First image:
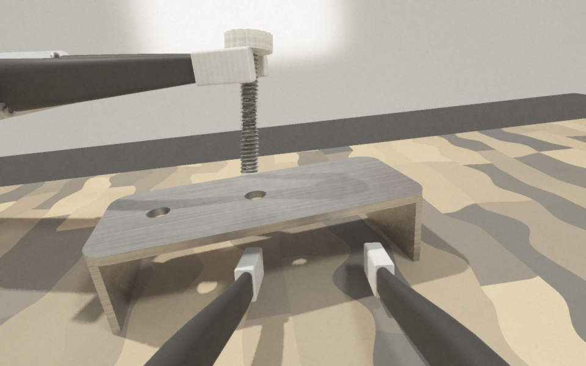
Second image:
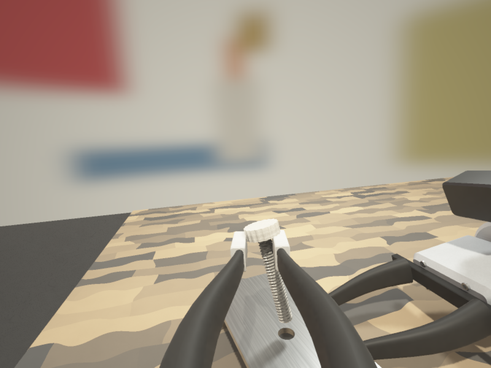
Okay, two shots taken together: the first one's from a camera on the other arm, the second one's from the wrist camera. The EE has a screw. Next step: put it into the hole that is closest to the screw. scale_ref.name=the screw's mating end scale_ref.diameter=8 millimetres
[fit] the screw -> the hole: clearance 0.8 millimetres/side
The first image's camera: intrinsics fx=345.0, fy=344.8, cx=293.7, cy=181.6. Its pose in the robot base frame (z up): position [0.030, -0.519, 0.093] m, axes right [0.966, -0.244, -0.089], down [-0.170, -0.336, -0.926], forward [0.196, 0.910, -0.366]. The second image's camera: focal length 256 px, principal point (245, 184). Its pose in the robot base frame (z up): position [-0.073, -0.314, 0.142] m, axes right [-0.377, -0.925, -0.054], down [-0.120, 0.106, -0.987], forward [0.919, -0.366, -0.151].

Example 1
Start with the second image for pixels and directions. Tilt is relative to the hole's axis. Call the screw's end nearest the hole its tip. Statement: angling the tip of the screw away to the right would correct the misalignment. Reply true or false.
false
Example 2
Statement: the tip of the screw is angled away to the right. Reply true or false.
true
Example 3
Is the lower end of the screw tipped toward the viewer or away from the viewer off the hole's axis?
Toward
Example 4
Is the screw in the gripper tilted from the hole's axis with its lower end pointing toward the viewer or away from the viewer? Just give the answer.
Toward
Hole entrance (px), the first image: (255, 194)
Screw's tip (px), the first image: (249, 173)
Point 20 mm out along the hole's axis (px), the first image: (249, 150)
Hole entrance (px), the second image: (286, 333)
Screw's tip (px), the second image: (285, 319)
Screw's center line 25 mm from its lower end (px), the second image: (274, 277)
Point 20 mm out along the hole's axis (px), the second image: (285, 301)
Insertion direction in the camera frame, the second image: [0.05, 0.99, 0.15]
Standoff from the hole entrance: 10.0 mm
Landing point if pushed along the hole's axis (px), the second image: (286, 335)
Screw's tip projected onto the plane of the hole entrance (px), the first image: (252, 194)
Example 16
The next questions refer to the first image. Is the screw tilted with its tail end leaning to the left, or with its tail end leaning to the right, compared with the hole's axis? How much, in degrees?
8° right
